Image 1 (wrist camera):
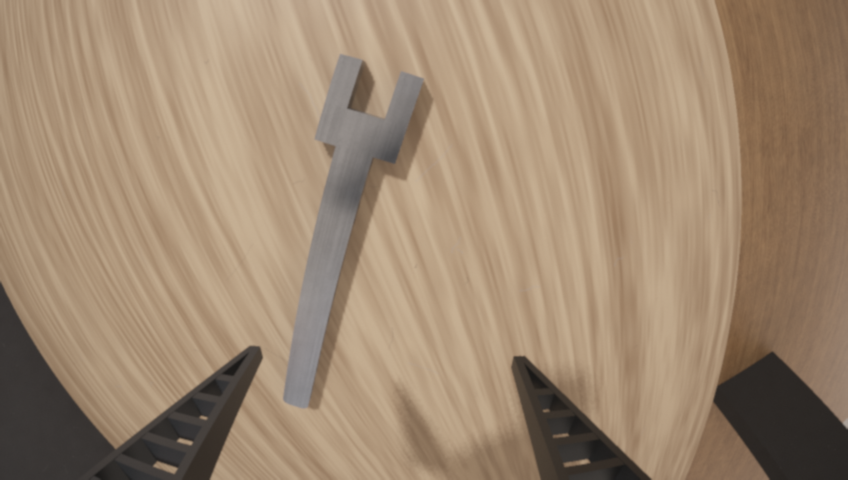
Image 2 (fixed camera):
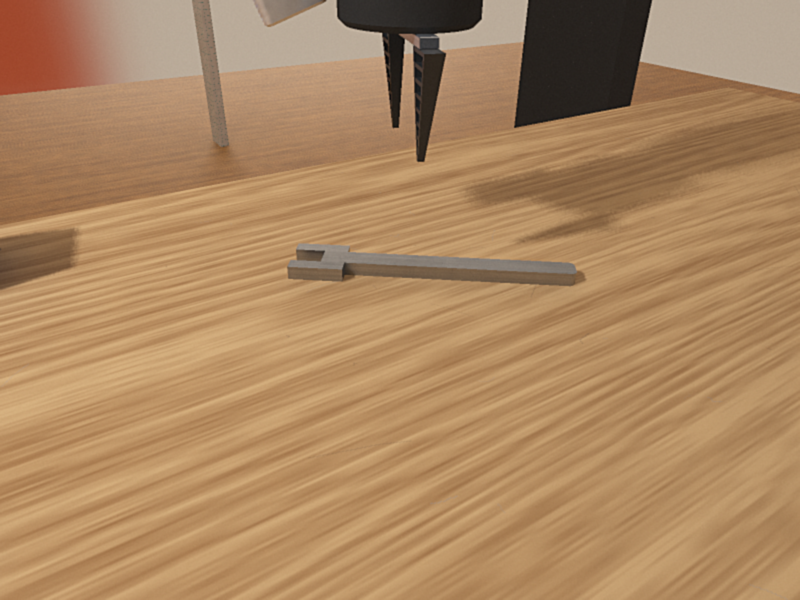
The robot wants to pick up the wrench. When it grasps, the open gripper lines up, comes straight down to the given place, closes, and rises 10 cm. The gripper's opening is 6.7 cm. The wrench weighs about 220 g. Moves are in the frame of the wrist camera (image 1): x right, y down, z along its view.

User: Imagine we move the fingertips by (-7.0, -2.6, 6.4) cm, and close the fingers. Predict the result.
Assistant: A finger hits the wrench on the way in.
